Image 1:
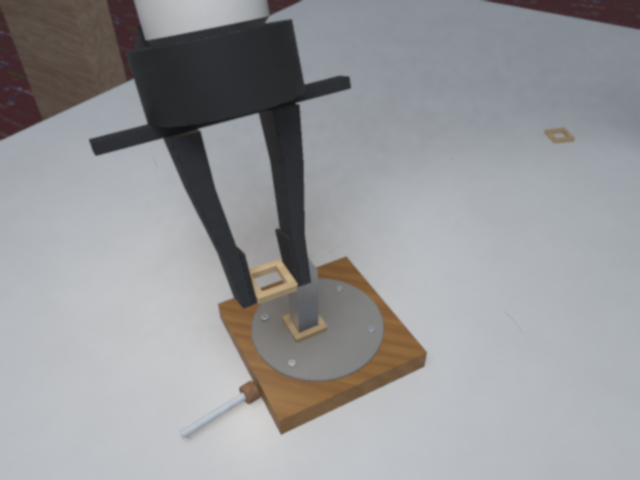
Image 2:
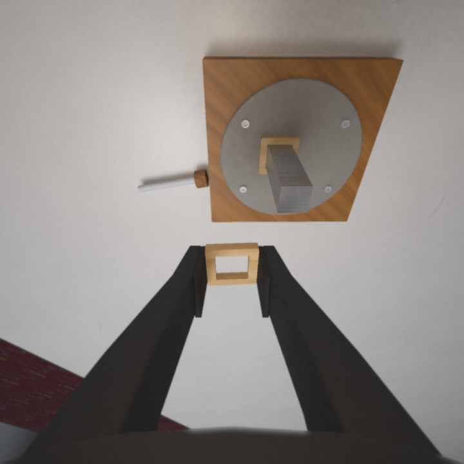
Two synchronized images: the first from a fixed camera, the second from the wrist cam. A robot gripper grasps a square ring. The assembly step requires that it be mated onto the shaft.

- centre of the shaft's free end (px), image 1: [301, 266]
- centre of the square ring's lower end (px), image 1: [269, 284]
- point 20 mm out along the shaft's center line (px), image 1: [300, 239]
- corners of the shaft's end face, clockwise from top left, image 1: [285, 263], [306, 255], [317, 269], [296, 277]
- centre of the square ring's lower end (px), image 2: [231, 261]
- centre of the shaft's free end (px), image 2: [294, 200]
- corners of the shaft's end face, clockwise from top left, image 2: [281, 186], [313, 186], [307, 212], [277, 212]
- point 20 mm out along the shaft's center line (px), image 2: [305, 228]
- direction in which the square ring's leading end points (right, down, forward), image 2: [-0.05, -0.63, 0.78]
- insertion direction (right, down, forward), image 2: [-0.01, -0.63, 0.78]
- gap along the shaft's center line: 16.9 mm
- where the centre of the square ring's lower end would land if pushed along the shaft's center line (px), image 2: [231, 236]
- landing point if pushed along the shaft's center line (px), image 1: [271, 306]
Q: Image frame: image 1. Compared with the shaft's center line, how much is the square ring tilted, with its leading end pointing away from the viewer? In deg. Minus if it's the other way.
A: -1
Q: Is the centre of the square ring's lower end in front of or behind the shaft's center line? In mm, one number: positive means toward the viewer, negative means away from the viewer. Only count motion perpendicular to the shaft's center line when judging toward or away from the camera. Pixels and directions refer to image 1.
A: 29.3
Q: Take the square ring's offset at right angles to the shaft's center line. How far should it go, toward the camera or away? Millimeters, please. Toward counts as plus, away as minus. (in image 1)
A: -29.3 mm
